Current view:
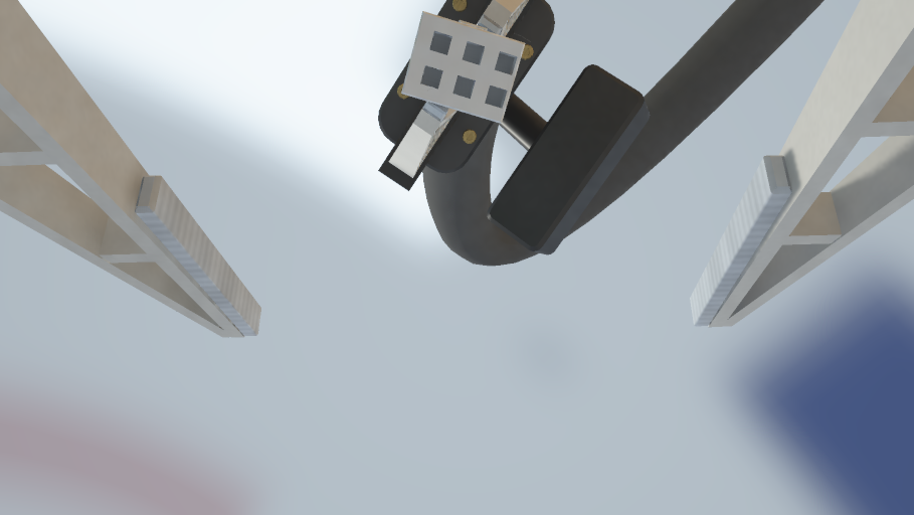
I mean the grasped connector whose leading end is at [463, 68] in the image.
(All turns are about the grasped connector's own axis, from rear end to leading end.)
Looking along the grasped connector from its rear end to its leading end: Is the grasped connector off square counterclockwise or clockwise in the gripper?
Clockwise

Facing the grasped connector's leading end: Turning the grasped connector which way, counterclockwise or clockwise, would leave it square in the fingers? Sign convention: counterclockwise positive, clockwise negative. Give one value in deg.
-18

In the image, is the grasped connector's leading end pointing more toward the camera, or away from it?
Toward
